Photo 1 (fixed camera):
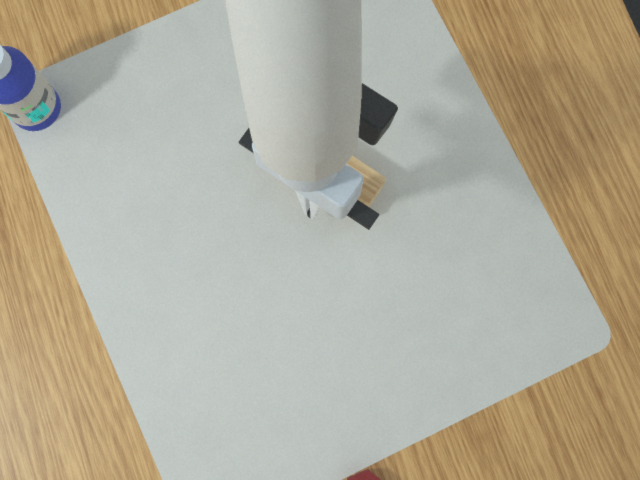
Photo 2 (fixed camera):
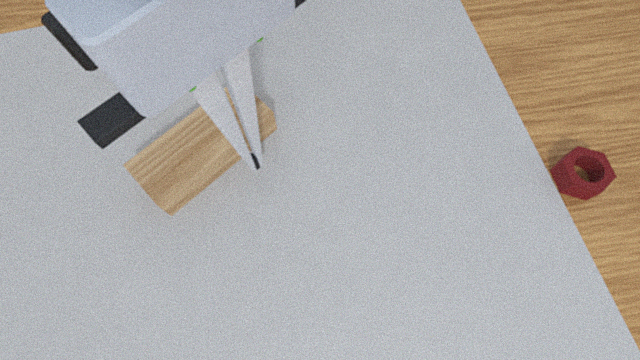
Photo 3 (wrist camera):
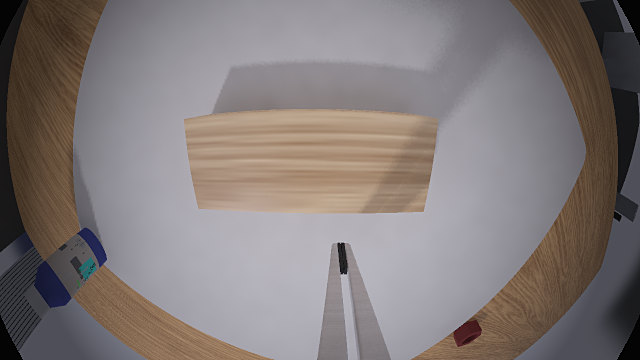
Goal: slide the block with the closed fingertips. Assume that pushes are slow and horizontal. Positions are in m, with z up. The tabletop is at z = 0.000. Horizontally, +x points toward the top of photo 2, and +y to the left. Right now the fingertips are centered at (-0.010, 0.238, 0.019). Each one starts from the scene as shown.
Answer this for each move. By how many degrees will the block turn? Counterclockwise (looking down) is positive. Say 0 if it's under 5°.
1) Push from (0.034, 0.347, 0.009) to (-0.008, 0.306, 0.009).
13
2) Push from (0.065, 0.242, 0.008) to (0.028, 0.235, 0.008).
-17
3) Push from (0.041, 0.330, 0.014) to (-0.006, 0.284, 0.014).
26
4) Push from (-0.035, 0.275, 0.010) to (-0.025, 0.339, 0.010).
-23
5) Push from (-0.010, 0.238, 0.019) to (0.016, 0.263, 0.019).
14
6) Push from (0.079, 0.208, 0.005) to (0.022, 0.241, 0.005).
-10
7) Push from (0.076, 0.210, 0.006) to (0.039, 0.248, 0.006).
0
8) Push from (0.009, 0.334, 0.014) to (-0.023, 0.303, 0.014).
23
